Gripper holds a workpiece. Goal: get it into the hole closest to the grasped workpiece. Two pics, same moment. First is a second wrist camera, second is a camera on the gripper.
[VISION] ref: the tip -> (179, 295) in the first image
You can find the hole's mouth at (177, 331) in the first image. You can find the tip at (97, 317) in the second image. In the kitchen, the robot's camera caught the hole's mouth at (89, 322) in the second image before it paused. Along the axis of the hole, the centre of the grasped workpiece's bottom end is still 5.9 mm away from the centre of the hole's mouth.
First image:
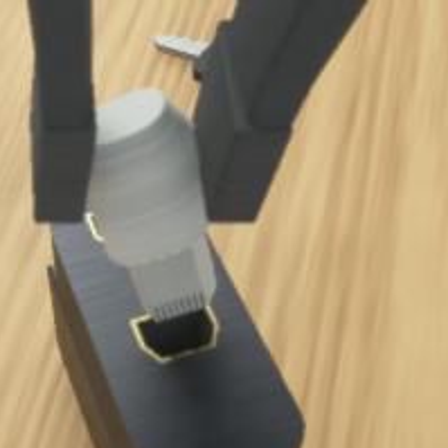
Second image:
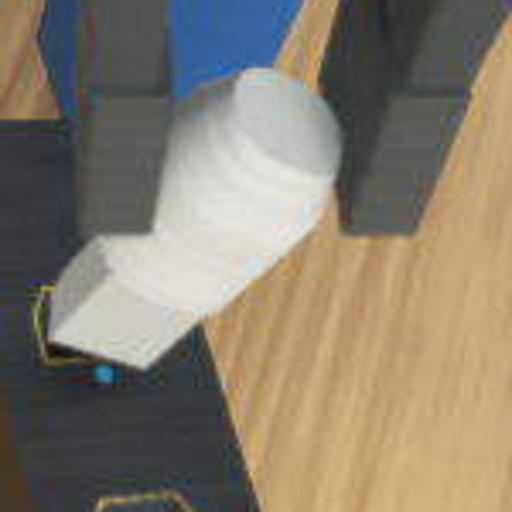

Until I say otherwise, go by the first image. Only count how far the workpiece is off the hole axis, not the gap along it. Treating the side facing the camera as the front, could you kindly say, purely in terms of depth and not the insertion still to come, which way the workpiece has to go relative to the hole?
Toward the front
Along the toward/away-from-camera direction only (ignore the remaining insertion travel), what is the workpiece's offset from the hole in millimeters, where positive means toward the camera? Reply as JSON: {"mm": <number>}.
{"mm": -4}
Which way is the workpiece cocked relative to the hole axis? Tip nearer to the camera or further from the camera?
Nearer
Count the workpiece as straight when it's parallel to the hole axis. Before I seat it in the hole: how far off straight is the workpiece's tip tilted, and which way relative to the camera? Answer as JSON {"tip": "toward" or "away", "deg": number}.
{"tip": "toward", "deg": 3}
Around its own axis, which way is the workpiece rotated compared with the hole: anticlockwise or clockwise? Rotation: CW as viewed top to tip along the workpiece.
Clockwise
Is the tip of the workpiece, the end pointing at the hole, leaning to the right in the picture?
Yes
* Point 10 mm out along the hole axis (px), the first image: (179, 295)
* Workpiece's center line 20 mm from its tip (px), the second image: (185, 228)
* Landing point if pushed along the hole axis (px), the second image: (85, 346)
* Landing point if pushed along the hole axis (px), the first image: (178, 316)
